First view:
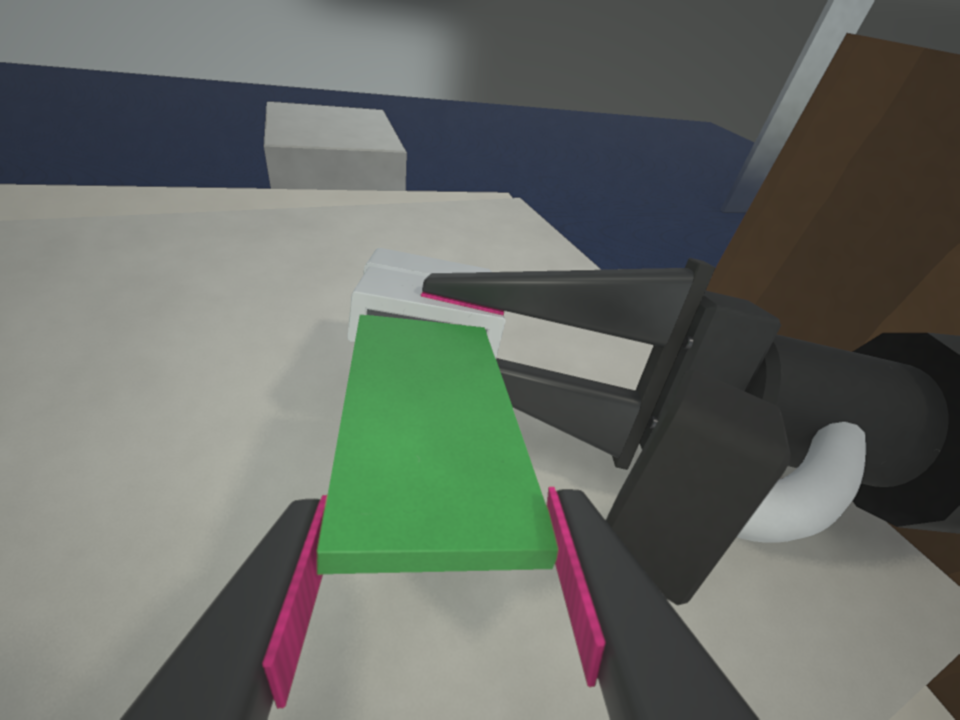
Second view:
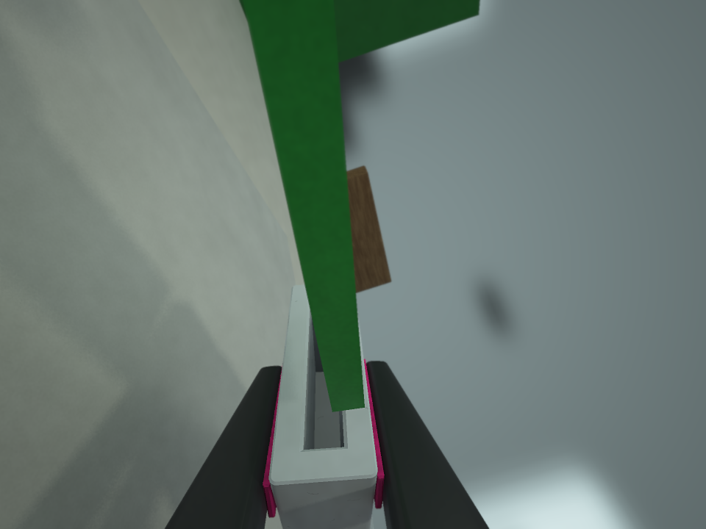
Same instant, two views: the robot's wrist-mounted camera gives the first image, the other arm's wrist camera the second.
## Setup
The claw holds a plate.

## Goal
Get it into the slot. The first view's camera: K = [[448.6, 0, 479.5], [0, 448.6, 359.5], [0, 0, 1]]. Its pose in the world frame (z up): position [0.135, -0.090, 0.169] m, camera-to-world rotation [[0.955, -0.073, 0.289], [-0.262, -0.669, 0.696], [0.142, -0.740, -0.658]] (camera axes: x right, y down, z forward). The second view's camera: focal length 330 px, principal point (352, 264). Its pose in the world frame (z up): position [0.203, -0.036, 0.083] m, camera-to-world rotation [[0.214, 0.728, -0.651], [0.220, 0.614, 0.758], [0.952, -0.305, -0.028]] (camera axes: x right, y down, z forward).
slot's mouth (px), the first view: (426, 329)
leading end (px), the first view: (422, 328)
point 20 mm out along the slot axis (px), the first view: (424, 352)
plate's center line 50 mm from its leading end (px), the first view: (431, 420)
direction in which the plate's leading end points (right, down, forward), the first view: [-0.15, -0.52, 0.84]
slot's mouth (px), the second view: (323, 353)
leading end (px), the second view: (339, 320)
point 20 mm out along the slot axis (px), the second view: (320, 289)
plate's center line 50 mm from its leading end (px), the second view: (306, 77)
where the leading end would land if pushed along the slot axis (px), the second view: (339, 347)
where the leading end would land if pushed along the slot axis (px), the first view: (424, 319)

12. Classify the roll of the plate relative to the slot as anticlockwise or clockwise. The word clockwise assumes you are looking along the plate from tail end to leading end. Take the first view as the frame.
anticlockwise

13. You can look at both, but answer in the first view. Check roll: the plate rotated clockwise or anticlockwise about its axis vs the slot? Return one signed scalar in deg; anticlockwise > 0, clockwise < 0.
2

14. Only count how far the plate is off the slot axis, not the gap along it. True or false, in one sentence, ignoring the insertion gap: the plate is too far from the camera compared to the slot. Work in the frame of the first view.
False, it is not too far from the camera.

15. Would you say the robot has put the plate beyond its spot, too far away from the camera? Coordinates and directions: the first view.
No

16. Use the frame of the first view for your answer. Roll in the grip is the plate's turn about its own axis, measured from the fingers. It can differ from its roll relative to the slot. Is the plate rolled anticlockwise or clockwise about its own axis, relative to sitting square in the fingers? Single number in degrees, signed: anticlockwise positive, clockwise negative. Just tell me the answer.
-9

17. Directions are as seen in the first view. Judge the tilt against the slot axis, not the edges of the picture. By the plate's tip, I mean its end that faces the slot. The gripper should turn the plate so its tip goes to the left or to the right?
So the tip goes to the right.

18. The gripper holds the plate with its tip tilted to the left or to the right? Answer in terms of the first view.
The tip is tilted to the left.

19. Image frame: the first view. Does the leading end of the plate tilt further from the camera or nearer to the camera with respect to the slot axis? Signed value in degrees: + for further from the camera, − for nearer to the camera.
-5

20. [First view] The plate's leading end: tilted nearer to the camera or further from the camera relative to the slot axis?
nearer

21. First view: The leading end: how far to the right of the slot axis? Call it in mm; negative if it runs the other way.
-1.4
